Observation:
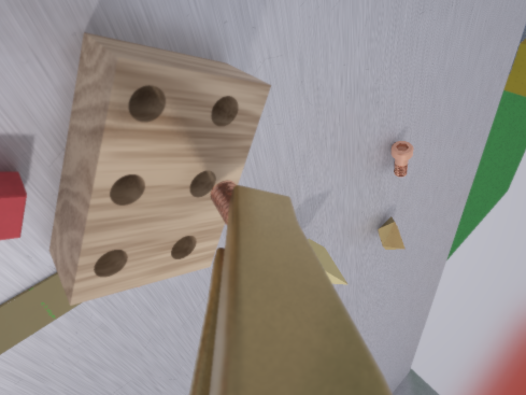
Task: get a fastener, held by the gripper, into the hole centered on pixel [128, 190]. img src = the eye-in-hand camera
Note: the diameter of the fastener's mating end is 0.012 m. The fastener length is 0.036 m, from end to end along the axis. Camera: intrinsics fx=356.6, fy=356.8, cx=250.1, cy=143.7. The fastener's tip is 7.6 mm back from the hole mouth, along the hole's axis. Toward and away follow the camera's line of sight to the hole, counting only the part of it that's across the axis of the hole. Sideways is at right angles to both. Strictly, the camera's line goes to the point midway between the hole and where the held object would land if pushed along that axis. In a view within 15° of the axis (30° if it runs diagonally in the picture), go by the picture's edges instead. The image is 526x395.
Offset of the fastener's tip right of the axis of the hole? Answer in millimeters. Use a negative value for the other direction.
25.6
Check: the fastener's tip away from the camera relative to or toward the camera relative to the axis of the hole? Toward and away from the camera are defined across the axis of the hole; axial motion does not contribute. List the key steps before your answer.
Tip at (222, 190), hole at (128, 190)
Gap along the axis ≈ 7.6 mm
Pushed straight in, it lands at (212, 181)
Its miss has a component of 50.1 px away from the camera
Scale that way ≈ 1.85 px/mm
Offset = 50.1 / 1.85 = 27.1 mm
Final answer: away
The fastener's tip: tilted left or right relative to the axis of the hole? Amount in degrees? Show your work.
Tip at (222, 190)
10 mm back along its center line: (233, 207)
If it were straight, that would be at (237, 203)
The difference has a component of 5.2 px left
At about 2.56 px/mm, that's 5.2 / 2.56 = 2.0 mm
Its rear end leans asin(2.0 / 10) = 12° that way, so its tip points right
Final answer: right, 12°
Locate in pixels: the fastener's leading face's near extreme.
(217, 183)
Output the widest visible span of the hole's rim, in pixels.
38 px
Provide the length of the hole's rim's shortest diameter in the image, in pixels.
28 px
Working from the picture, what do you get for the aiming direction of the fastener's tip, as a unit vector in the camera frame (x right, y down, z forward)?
[-0.46, -0.56, 0.68]
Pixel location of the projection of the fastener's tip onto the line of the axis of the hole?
(136, 201)
